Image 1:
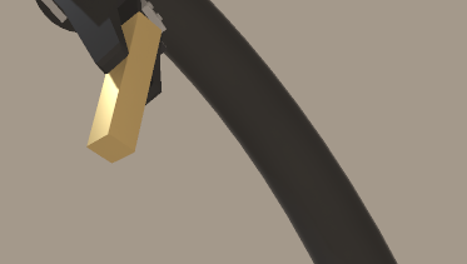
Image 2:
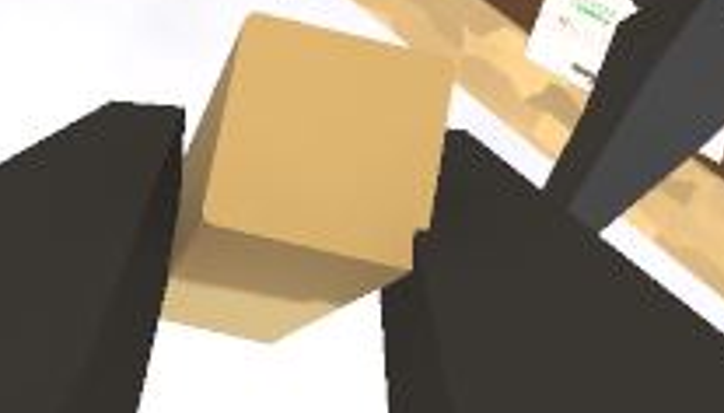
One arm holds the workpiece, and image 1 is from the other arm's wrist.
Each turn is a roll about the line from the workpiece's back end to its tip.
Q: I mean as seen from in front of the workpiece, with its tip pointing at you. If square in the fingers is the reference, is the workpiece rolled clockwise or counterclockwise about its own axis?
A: counterclockwise
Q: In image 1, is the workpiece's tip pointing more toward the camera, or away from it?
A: toward
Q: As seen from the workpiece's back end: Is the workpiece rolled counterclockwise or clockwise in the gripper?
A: clockwise
